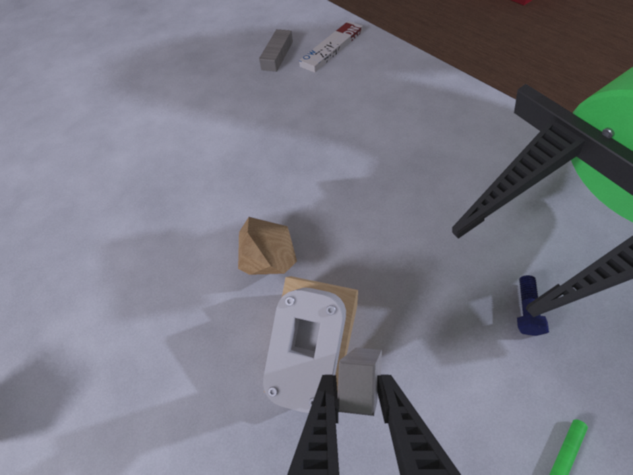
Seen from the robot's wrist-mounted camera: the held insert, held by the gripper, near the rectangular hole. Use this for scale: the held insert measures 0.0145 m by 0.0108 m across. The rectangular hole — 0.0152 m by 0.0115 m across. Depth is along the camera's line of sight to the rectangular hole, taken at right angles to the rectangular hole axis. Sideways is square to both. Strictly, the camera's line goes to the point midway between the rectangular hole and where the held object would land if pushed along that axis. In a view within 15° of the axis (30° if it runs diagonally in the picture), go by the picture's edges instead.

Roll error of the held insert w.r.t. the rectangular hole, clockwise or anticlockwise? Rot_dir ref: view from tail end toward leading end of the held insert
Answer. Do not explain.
anticlockwise
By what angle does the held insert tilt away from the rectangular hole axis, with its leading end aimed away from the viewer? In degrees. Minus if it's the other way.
+6
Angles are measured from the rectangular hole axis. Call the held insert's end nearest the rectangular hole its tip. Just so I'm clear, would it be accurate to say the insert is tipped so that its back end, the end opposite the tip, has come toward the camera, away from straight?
Yes
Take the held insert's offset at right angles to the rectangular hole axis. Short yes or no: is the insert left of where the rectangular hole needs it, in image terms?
No
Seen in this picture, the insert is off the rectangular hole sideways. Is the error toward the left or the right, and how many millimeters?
Toward the right, 28.9 mm
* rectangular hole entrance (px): (304, 338)
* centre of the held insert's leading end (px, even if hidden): (368, 366)
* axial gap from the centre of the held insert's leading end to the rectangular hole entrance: 2.3 mm
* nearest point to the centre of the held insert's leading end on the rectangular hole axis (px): (303, 339)
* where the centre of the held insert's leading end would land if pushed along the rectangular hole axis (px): (368, 365)
